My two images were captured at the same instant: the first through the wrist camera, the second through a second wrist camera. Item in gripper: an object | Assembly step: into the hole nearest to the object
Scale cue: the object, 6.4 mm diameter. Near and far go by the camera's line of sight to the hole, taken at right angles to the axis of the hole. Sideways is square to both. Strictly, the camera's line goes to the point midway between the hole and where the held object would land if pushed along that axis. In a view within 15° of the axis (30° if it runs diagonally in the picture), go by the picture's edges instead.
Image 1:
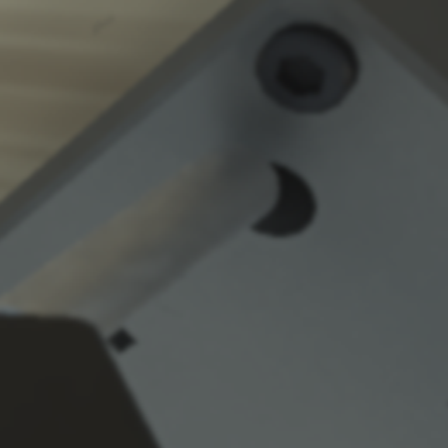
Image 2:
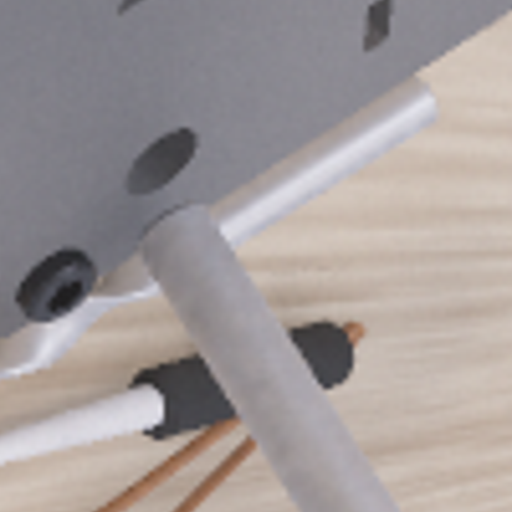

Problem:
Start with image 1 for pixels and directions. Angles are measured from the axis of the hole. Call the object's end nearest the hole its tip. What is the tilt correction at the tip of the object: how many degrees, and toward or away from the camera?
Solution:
6° toward the camera
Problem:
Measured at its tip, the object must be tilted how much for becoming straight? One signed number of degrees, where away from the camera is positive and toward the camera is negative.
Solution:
-6°
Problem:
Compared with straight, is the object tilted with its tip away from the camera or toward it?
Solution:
It's tilted with its tip away from the camera.
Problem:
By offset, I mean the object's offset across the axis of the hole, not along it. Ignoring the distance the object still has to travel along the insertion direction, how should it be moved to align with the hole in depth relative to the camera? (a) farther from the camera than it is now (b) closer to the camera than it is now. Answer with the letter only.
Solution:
a
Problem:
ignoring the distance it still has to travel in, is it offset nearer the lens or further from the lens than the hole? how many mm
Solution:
nearer the lens, 2.4 mm
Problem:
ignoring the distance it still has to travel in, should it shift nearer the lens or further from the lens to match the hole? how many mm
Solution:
further from the lens, 2.4 mm
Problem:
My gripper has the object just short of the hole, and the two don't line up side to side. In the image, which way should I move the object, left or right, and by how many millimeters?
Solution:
Right, 2.6 mm
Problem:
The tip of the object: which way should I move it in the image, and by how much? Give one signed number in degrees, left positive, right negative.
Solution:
7°
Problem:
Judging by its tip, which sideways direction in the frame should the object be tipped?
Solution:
Left
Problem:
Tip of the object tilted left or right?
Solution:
Right
